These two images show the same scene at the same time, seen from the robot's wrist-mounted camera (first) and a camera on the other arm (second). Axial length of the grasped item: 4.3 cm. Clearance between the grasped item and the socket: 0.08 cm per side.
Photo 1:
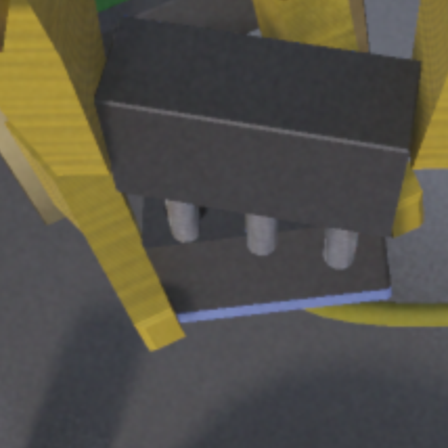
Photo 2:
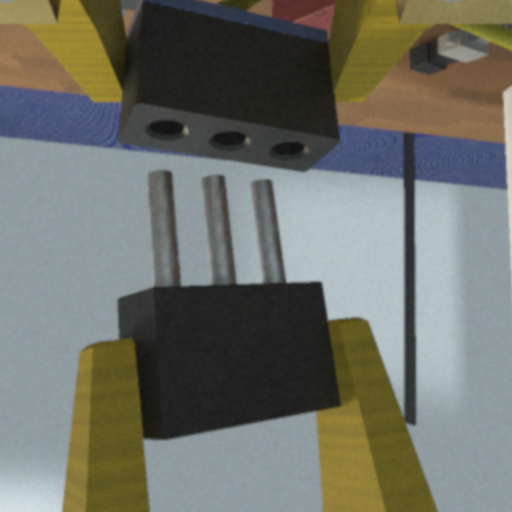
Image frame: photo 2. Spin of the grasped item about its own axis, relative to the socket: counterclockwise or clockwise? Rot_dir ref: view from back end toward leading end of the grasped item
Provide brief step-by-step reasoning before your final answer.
Across its leading end, its midline runs from (149,172) to (269,182)
Matched to the socket, that would run from (142,178) to (278,178)
So it's rolled about 14° clockwise
Final answer: clockwise
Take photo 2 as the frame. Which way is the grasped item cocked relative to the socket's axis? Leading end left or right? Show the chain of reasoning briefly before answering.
Leading end at (213,178)
30 mm back along its center line: (230,340)
If it were straight, that would be at (213,337)
The difference has a component of 16.7 px right
At about 5.72 px/mm, that's 16.7 / 5.72 = 2.9 mm
Its back end leans asin(2.9 / 30) = 6° that way, so its leading end points left
Final answer: left
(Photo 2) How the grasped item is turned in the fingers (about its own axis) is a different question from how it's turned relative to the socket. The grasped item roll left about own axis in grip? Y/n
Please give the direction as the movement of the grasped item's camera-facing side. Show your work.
Across its leading end, its midline runs from (149,172) to (269,182)
Square in the fingers, that would run from (143,177) to (277,178)
So it's rolled about 12° right
Final answer: no
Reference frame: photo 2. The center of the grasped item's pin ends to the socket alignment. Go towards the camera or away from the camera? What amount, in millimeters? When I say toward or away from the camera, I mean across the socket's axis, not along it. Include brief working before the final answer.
Photo 2: leading end at (213,178), socket at (229,141)
Photo 1: leading end at (262,241), socket at (259,196)
Let g be the gap along the axis, d the offset away from photo 2's camera, and s the offset to the right in photo 2
s ≈ -3.2 mm
In photo 2 it looks 7.1 mm out along the axis: 0.88 g + 0.47 d + 0.01 s = 7.1
In photo 1 it looks -6.9 mm out along the axis: 0.59 g - 0.8 d + 0.13 s = -6.9
Solving: g = 2.7 mm, d = 10.1 mm
Final answer: towards, 10.1 mm
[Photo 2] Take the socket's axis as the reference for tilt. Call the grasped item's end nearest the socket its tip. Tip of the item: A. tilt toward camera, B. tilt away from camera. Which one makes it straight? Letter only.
B
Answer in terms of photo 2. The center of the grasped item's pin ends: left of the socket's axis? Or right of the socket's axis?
left
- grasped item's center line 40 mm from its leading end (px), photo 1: (259,95)
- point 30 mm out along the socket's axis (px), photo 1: (223,73)
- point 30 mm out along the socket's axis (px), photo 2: (232,306)
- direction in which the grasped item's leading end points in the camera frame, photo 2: [-0.11, -0.93, 0.36]
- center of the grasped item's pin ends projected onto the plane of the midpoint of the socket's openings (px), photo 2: (213,165)
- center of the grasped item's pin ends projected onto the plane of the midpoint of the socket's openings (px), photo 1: (264,250)
